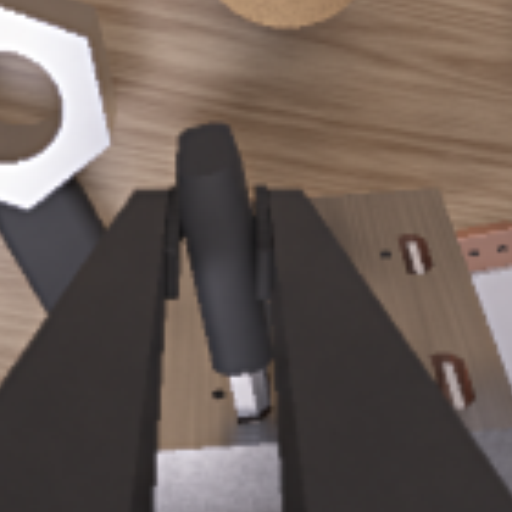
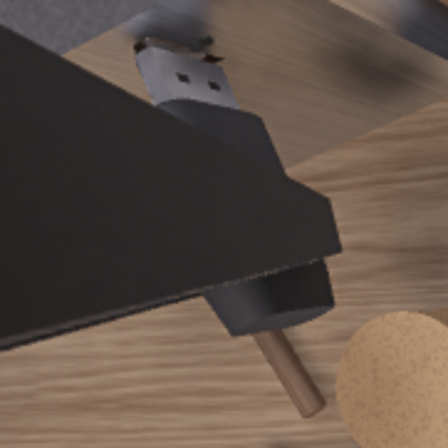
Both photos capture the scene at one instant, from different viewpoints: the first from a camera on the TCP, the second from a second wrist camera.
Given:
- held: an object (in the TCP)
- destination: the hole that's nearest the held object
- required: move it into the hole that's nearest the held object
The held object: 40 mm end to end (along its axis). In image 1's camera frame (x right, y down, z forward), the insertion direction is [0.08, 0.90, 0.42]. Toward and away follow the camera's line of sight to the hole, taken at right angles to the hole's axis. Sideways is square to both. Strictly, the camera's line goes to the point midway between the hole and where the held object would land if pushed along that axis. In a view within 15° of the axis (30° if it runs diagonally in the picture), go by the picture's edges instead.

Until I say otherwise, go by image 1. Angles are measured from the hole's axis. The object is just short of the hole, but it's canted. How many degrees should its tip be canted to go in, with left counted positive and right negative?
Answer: +6°
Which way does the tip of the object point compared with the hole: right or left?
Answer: Right
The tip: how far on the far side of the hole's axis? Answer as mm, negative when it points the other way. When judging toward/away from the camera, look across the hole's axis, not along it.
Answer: -0.8
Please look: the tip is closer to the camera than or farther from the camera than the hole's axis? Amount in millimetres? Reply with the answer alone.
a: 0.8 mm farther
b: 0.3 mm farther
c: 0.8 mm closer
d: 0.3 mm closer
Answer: c
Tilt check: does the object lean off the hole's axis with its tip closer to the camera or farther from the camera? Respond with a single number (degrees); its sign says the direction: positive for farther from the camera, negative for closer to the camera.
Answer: -1
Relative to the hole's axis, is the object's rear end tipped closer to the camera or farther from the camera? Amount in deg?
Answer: farther, 1°
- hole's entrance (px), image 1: [254, 393]
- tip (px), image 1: [253, 388]
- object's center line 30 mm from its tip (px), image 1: [216, 210]
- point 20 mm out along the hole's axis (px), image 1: [244, 277]
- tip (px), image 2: [175, 63]
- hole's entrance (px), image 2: [176, 55]
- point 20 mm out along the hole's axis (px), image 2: [218, 188]
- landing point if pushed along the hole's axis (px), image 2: [172, 53]
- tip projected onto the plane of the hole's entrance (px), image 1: [254, 396]
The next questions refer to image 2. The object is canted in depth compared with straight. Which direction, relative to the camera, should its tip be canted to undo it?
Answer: Toward the camera
